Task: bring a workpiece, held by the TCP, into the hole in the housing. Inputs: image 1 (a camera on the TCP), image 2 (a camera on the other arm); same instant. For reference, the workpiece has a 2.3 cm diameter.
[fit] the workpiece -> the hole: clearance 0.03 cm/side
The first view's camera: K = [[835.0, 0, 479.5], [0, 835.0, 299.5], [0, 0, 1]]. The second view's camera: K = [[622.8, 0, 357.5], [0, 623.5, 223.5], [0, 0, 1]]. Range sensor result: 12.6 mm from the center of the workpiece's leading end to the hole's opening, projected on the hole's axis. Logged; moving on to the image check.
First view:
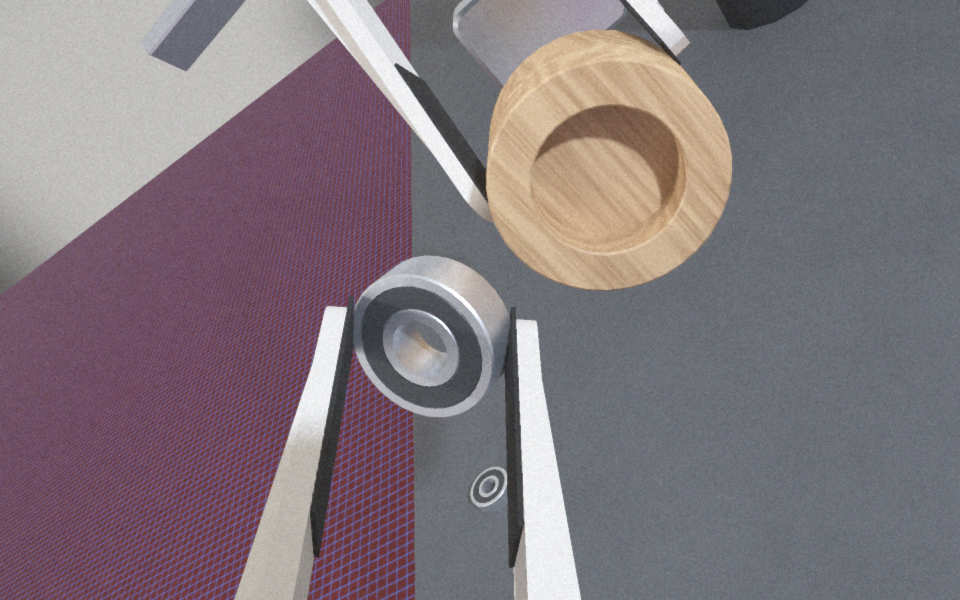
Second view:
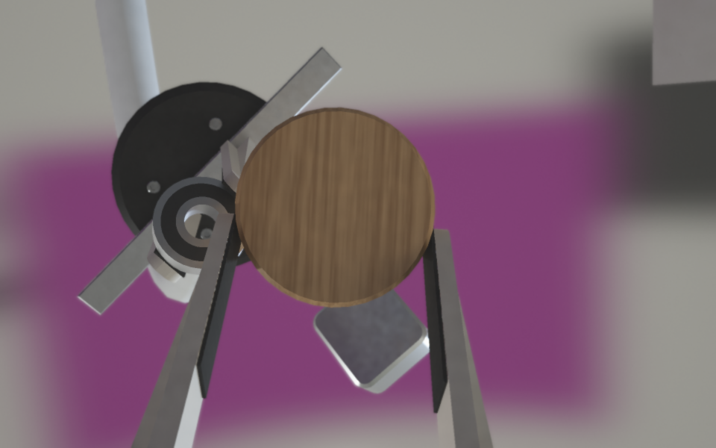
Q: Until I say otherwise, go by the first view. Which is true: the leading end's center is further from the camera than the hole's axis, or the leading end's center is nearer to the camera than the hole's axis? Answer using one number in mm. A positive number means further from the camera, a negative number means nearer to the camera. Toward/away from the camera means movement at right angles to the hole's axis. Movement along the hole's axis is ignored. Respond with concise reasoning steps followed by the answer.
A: Leading end at (442, 327), hole at (608, 183)
Gap along the axis ≈ 12.6 mm
Pushed straight in, it lands at (448, 289)
Its miss has a component of 99.1 px further from the camera
Scale that way ≈ 5.81 px/mm
Offset = 99.1 / 5.81 = 17.1 mm
=> 17.1
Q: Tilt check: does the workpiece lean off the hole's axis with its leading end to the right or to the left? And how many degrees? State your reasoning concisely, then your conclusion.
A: Leading end at (442, 327)
10 mm back along its center line: (411, 357)
If it were straight, that would be at (437, 362)
The difference has a component of 26.0 px to the left
At about 7.08 px/mm, that's 26.0 / 7.08 = 3.7 mm
Its tail end leans asin(3.7 / 10) = 22° that way, so its leading end points to the right
=> 22° right
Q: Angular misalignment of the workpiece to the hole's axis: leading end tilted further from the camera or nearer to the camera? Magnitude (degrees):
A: 3° further
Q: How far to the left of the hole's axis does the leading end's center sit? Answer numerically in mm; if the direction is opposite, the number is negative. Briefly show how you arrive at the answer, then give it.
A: Leading end at (442, 327), hole at (608, 183)
Gap along the axis ≈ 12.6 mm
Pushed straight in, it lands at (448, 289)
Its miss has a component of 163.8 px to the left
Scale that way ≈ 6.32 px/mm
Offset = 163.8 / 6.32 = 25.9 mm
=> 25.9
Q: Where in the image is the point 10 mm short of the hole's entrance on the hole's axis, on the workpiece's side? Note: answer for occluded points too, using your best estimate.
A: (615, 207)
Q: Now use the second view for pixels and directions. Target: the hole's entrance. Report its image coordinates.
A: (333, 211)
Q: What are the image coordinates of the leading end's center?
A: (203, 221)
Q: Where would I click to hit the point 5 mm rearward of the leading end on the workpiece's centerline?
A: (201, 227)
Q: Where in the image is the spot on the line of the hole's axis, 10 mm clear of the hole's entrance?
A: (332, 213)
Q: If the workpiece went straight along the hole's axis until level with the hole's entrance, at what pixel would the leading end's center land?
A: (192, 220)
